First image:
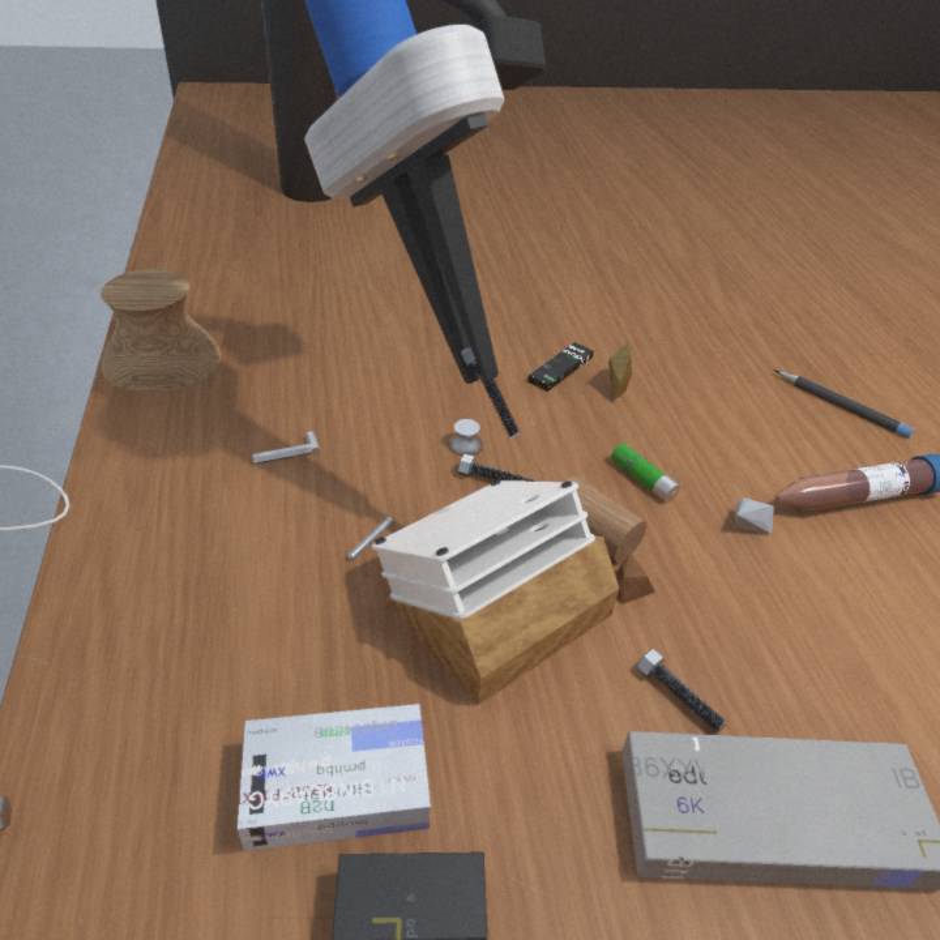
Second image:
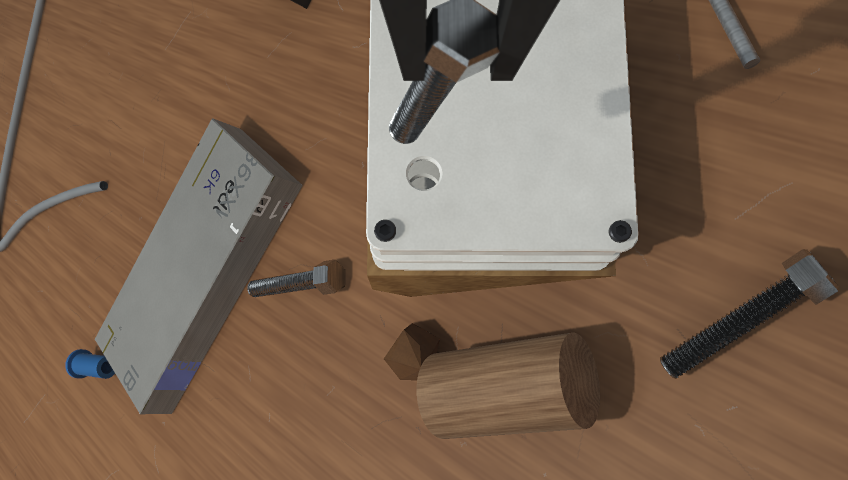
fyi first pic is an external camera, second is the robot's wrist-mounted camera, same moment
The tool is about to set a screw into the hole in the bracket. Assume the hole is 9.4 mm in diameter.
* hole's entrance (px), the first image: [530, 498]
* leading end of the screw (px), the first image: [515, 436]
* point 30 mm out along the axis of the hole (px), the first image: [512, 445]
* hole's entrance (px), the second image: [424, 173]
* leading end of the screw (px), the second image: [404, 129]
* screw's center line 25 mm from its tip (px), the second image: [430, 87]
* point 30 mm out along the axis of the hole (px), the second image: [425, 136]
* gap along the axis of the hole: 35.3 mm
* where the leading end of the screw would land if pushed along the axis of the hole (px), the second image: [406, 173]
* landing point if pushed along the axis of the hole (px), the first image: [536, 498]
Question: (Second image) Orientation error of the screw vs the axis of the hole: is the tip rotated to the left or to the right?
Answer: left
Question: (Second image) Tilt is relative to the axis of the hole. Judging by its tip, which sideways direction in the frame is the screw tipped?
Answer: Left
